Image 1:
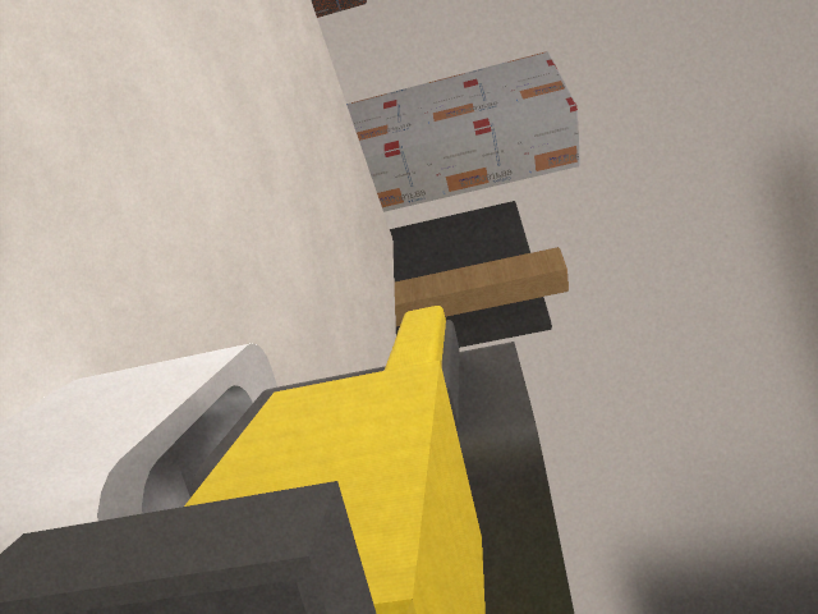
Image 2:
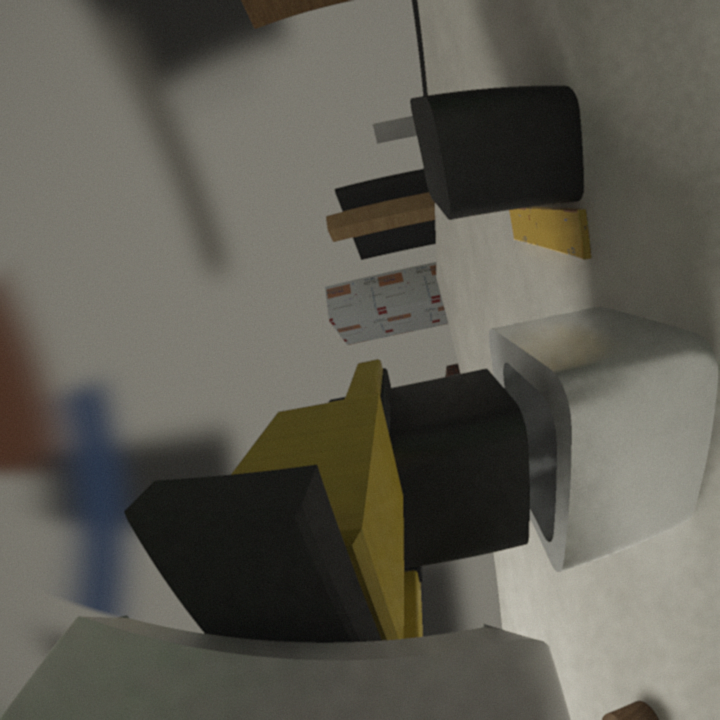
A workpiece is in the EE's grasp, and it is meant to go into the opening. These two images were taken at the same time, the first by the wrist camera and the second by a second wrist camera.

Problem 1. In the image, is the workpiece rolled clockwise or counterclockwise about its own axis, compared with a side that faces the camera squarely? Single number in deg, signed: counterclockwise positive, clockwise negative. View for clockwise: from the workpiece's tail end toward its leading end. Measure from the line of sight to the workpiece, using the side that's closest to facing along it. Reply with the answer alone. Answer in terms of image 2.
-32

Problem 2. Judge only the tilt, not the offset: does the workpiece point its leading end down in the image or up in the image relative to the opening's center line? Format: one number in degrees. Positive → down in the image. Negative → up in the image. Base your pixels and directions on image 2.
0

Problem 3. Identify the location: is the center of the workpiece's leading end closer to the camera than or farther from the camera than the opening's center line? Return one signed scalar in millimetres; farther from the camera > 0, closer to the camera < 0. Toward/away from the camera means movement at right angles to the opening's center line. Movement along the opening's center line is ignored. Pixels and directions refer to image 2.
-1.2

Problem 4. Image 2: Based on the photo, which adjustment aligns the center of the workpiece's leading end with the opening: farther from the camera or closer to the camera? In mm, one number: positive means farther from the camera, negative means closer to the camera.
1.2

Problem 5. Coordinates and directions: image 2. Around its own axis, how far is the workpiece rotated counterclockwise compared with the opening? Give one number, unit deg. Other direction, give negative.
0

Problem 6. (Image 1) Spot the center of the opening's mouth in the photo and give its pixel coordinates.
(235, 530)

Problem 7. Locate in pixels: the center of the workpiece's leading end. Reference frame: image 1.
(270, 530)

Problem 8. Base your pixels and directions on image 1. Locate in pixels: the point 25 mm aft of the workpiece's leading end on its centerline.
(378, 513)

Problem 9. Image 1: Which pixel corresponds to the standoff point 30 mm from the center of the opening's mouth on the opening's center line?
(363, 509)

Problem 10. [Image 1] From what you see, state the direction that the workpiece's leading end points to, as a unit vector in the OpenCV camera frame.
[-0.97, 0.20, 0.14]

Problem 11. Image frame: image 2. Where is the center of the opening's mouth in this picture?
(528, 448)

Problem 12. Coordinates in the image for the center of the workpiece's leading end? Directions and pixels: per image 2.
(507, 452)

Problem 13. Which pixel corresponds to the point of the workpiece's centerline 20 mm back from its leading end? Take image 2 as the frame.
(452, 464)

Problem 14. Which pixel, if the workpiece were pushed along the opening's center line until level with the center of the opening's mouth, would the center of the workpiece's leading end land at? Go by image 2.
(528, 447)

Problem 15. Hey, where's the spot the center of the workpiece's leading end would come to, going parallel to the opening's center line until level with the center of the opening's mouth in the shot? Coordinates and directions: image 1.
(235, 536)

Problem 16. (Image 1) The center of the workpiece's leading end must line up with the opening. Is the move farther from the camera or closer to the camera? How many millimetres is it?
0.2 mm farther
